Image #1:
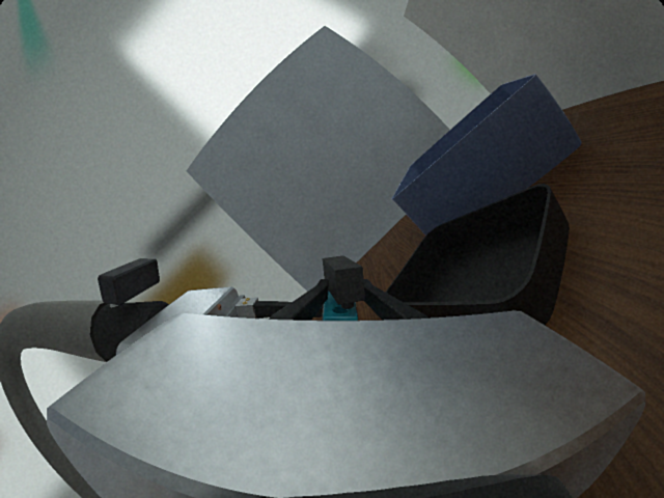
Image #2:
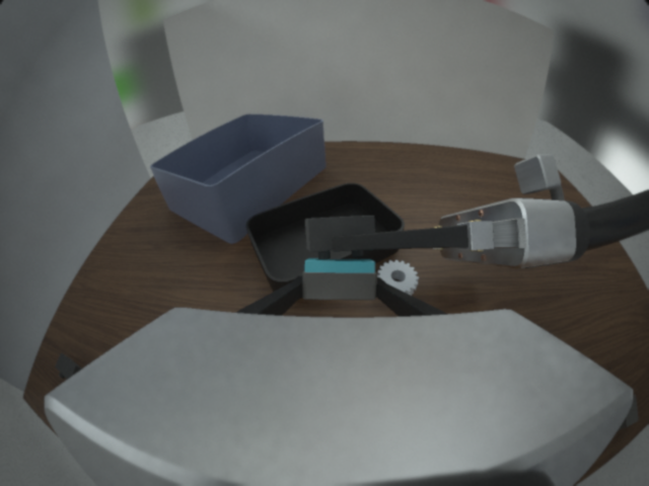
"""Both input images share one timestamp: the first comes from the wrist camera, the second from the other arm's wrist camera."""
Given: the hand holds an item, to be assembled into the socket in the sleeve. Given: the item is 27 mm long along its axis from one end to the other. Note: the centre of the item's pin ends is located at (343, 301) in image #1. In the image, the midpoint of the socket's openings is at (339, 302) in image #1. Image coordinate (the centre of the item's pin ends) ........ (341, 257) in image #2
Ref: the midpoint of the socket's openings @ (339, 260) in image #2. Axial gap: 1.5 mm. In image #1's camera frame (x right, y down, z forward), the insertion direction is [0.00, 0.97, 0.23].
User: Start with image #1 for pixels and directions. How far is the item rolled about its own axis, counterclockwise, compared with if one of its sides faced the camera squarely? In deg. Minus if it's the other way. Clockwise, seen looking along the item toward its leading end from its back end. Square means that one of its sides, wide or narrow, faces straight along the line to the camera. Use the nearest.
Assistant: 12

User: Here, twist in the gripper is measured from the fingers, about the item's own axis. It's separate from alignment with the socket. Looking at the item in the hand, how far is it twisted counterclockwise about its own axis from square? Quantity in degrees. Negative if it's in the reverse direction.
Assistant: 12

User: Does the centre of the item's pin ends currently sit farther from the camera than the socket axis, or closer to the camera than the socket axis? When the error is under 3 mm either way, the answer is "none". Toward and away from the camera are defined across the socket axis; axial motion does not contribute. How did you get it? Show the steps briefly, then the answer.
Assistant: Image #1: leading end at (343, 301), socket at (339, 302)
Image #2: leading end at (341, 257), socket at (339, 260)
Let g be the gap along the axis, d the offset away from image #1's camera, and s the offset to the right in image #1
s ≈ 2.4 mm
In image #1 it looks 0.9 mm out along the axis: 0.91 g + 0.41 d = 0.9
In image #2 it looks 1.1 mm across the axis (right is positive): -1.0 d - 0.01 s = 1.1
Solving: g = 1.5 mm, d = -1.1 mm
=> none

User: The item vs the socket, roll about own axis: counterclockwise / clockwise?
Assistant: counterclockwise

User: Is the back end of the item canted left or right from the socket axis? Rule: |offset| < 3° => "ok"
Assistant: left

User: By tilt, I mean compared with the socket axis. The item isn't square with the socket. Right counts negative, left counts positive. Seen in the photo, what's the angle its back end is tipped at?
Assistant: 5°

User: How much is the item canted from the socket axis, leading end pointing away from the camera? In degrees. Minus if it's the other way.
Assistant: -4

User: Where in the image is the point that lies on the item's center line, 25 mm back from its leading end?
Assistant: (340, 264)

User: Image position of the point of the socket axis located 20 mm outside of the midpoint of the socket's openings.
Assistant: (340, 274)

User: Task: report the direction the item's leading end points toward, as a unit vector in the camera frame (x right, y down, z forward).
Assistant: [0.09, 0.98, 0.16]

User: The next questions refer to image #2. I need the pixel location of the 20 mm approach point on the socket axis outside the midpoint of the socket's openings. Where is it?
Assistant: (339, 229)

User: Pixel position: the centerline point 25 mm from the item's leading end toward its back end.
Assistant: (339, 219)

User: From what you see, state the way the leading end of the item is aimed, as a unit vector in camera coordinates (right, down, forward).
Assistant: [0.06, 0.99, 0.11]

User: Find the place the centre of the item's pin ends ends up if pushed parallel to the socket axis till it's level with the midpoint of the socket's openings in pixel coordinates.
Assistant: (341, 259)

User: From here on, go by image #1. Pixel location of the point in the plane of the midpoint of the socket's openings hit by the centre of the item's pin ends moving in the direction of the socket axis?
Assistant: (343, 303)

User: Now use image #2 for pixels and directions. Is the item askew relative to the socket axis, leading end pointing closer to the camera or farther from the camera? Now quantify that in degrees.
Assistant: farther, 5°
